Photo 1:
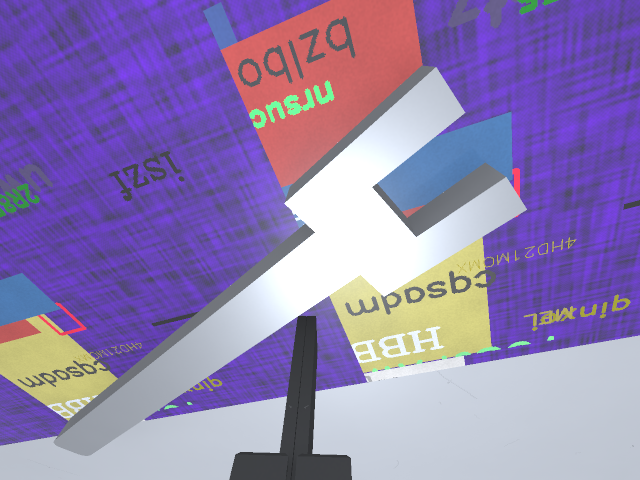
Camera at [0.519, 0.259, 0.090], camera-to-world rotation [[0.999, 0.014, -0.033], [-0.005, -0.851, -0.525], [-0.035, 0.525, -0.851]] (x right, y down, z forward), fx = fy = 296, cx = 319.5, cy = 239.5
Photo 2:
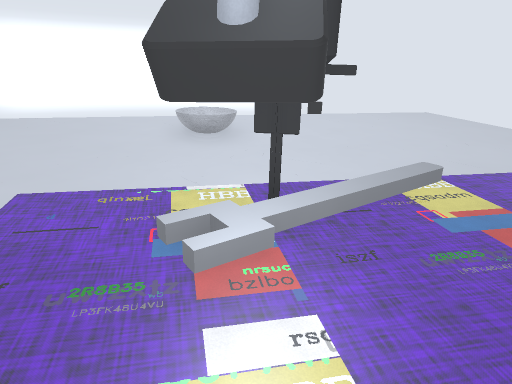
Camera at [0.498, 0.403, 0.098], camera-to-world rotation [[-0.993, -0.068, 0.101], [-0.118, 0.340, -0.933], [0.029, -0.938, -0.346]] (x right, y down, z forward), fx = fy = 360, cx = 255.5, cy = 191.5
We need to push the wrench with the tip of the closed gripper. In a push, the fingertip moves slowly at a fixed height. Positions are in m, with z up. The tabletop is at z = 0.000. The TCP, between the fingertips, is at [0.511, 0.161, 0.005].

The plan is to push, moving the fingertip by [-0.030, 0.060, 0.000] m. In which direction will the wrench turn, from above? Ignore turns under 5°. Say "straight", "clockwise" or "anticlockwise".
anticlockwise

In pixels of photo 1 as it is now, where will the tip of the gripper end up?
[207, 199]

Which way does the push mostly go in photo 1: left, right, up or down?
up

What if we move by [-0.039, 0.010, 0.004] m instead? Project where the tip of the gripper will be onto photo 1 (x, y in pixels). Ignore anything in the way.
[207, 320]
